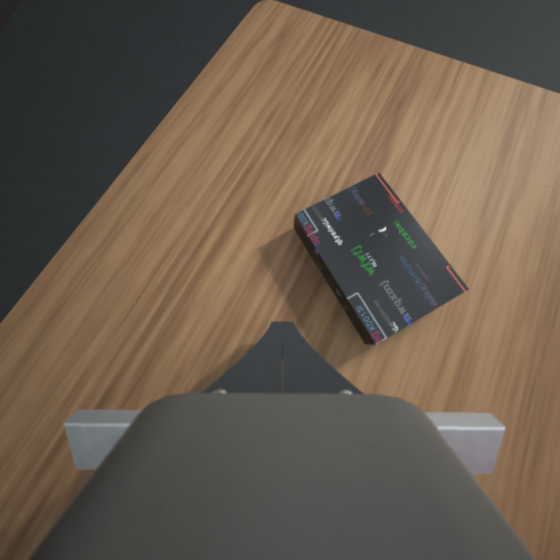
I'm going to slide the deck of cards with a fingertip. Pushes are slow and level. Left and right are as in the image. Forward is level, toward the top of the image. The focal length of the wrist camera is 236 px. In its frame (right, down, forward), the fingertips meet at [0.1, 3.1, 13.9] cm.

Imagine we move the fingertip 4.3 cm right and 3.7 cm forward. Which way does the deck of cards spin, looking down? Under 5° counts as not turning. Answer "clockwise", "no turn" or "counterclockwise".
no turn

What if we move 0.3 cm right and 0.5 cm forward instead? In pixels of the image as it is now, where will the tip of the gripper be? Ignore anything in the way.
[287, 324]

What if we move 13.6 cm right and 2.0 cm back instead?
[525, 369]
